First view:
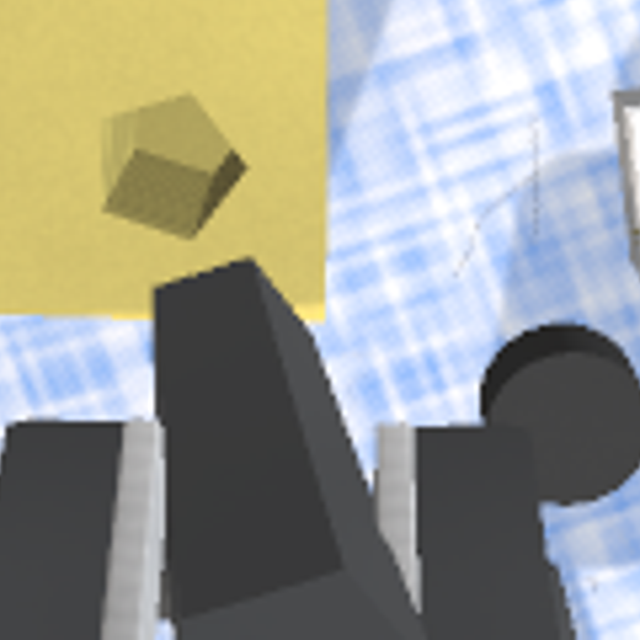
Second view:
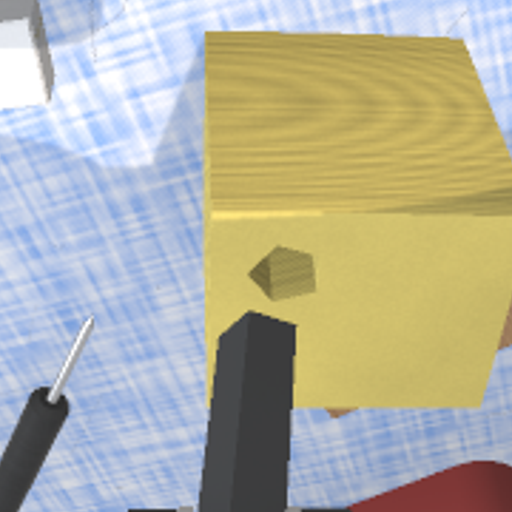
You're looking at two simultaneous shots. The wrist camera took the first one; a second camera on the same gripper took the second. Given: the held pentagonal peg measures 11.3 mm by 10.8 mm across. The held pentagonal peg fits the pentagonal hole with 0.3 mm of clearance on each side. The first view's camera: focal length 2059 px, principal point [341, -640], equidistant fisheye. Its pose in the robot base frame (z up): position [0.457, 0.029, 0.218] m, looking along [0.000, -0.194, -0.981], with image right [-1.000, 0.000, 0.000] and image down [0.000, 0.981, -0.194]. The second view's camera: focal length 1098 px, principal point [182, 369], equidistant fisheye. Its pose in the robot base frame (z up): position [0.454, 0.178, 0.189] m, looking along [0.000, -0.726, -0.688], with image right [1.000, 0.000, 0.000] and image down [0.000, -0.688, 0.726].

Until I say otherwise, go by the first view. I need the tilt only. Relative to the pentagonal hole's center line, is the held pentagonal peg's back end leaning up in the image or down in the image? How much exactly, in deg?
0°

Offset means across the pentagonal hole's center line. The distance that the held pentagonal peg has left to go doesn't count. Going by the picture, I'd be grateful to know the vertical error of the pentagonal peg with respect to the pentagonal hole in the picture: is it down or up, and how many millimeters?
Down, 7.4 mm

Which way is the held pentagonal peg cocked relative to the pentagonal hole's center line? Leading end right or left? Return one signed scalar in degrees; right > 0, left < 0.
-6

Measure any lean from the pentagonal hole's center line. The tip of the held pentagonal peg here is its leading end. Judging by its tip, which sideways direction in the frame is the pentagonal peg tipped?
Left

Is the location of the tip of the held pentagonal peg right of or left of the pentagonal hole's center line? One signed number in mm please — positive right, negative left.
5.7

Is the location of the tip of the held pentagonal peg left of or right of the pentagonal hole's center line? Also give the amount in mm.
5.7 mm right
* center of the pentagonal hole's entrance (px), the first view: [166, 166]
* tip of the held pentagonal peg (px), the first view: [224, 334]
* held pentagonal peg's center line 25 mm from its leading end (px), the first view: [248, 449]
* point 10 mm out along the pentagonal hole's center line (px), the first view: [154, 192]
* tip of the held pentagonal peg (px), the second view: [260, 339]
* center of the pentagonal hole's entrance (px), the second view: [286, 274]
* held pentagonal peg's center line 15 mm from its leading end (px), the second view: [253, 420]
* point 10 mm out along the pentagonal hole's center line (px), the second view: [291, 317]
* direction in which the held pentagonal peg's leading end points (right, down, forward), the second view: [0.11, -0.73, 0.68]
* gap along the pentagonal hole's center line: 22.4 mm
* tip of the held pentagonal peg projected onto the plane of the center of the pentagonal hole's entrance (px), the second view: [253, 238]
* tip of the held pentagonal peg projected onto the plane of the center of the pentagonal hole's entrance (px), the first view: [240, 258]
